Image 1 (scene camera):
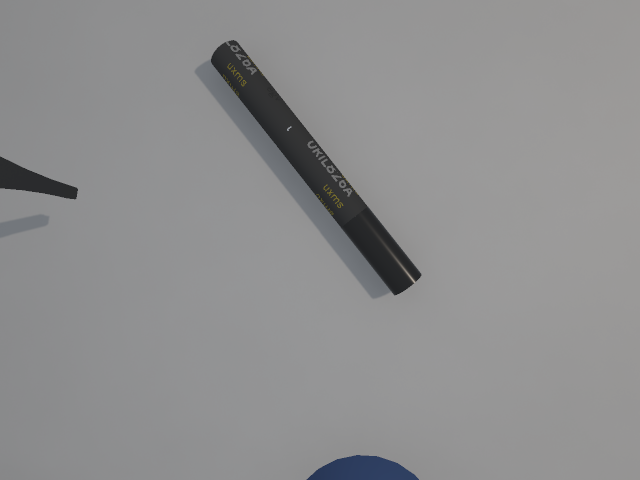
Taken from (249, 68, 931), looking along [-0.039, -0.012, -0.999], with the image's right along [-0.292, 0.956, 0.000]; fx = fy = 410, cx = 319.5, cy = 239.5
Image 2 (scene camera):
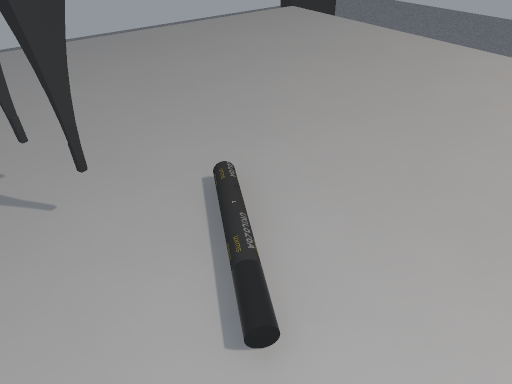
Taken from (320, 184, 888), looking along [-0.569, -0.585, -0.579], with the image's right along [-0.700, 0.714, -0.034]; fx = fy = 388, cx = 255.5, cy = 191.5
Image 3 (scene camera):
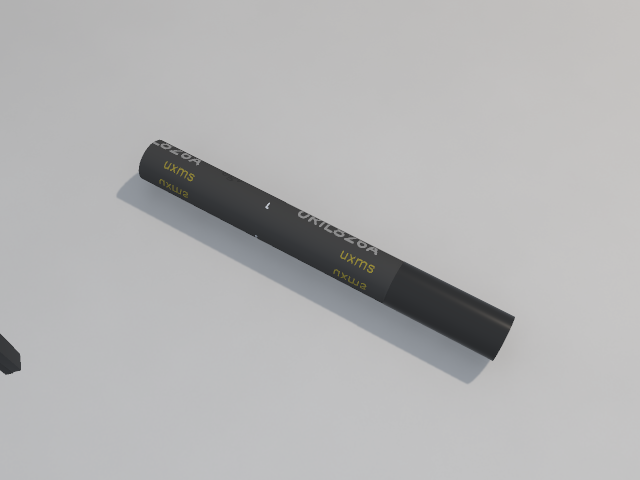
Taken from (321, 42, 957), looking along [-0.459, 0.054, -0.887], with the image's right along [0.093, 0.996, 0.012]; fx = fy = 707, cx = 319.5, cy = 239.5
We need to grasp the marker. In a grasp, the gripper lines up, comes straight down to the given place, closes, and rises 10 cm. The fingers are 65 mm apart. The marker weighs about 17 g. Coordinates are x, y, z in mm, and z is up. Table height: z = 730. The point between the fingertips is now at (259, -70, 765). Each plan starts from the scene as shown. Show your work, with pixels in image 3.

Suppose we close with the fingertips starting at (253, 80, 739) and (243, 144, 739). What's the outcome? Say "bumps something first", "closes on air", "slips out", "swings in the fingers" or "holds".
Open fingertips: (410, 356) and (597, 311)
Their height above the table: 9 mm
Way in: clear.
The fingers overlap it by 7 mm from their tips.
They meet a corner or a slope.
That's too steep for friction to hold.
Answer: slips out

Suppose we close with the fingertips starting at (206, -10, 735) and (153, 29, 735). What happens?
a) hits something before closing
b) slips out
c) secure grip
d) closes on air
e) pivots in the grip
Open fingertips: (135, 252) and (239, 123)
Their height above the table: 5 mm
Way in: clear.
The fingers overlap it by 11 mm from their tips.
Width at the pads: 15 mm
Once gripped, the pads press on it head-on.
Weight: about 17 g
Center of mass: (318, 244), 53 mm horizontally from the middle of where it's gripped
The pads can hold that.
Answer: c

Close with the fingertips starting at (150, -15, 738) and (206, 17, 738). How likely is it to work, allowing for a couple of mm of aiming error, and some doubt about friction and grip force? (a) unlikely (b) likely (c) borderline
Open fingertips: (122, 119) and (211, 243)
Their height above the table: 8 mm
Way in: clear.
The fingers overlap it by 8 mm from their tips.
They only catch its edge, so the first finger pushes it aside.
Answer: a

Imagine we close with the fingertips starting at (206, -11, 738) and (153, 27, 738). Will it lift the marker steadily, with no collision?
Open fingertips: (131, 250) and (232, 118)
Their height above the table: 8 mm
Way in: clear.
The fingers overlap it by 9 mm from their tips.
Width at the pads: 15 mm
Once gripped, the pads press on it head-on.
Weight: about 17 g
Center of mass: (318, 244), 55 mm horizontally from the middle of where it's gripped
The pads can hold that.
Answer: Yes.

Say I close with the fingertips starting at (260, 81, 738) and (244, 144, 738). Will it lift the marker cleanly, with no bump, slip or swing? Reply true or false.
Open fingertips: (417, 378) and (598, 315)
Their height above the table: 8 mm
Way in: clear.
The fingers overlap it by 8 mm from their tips.
They meet a corner or a slope.
That's too steep for friction to hold.
Answer: false
